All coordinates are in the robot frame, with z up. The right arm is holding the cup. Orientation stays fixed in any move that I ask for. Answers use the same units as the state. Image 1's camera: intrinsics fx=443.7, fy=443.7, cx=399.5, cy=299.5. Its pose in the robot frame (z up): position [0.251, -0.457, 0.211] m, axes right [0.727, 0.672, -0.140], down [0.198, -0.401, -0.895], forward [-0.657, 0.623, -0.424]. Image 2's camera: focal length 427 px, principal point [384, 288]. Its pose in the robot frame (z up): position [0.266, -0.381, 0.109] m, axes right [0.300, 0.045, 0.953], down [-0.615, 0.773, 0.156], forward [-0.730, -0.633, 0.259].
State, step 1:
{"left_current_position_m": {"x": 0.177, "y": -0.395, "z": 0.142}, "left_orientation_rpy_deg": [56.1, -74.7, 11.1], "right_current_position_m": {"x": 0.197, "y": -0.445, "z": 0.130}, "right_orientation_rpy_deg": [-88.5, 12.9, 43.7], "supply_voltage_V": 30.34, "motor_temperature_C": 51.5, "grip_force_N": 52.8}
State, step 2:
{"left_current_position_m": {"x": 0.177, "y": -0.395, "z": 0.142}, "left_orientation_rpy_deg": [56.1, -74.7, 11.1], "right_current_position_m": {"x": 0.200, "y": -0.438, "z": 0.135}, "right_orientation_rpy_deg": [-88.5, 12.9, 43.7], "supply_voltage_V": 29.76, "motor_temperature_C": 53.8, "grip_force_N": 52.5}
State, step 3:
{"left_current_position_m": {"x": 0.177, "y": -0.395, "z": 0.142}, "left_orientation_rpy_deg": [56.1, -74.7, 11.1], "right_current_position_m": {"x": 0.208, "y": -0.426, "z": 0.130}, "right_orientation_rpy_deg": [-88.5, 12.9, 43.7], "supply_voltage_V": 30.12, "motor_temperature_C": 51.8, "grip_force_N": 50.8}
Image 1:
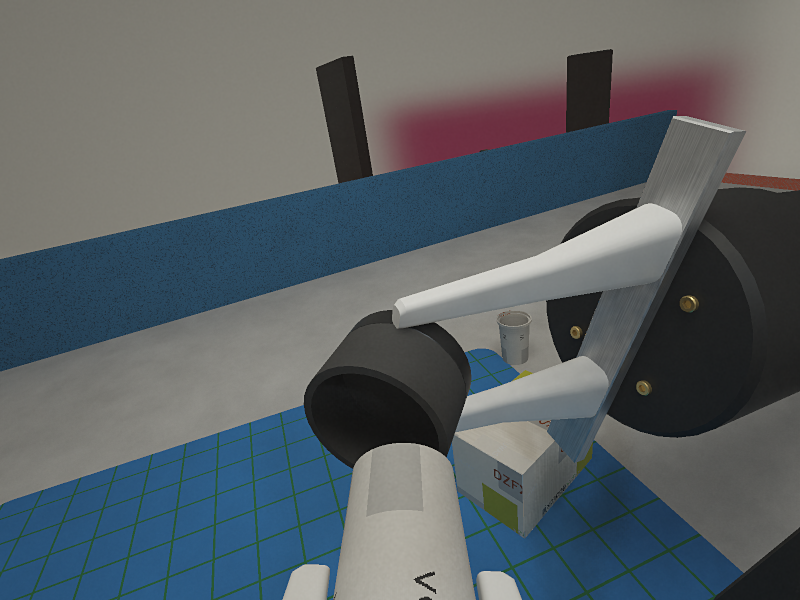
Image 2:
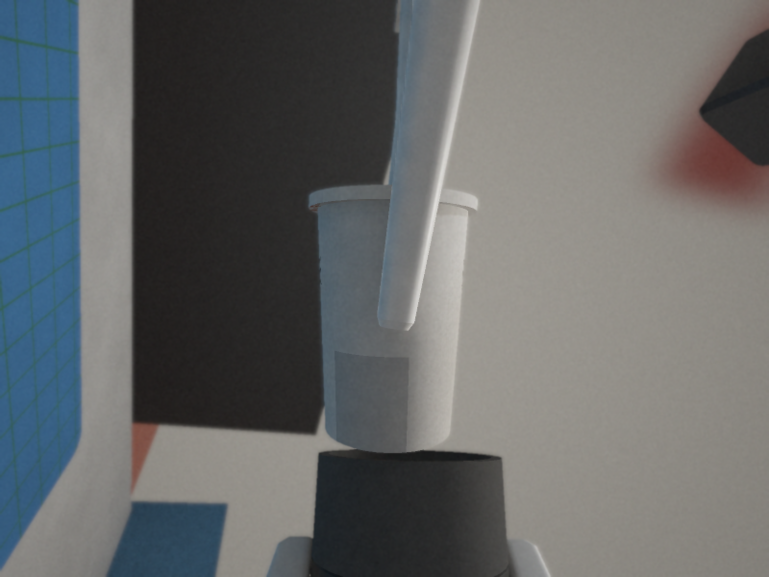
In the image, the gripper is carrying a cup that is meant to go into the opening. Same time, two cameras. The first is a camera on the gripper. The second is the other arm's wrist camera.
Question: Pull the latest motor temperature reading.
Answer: 51.8 C
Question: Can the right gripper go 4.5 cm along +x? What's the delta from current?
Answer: {"x": 0.045, "y": 0.000, "z": 0.000}
